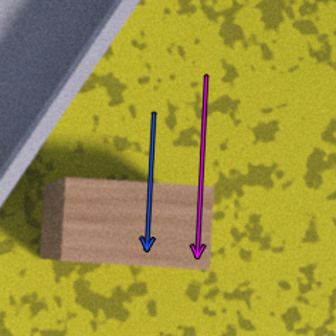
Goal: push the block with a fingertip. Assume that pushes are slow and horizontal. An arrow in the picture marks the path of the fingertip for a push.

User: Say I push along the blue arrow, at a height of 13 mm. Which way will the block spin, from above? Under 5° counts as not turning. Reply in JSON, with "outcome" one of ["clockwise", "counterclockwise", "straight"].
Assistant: {"outcome": "clockwise"}
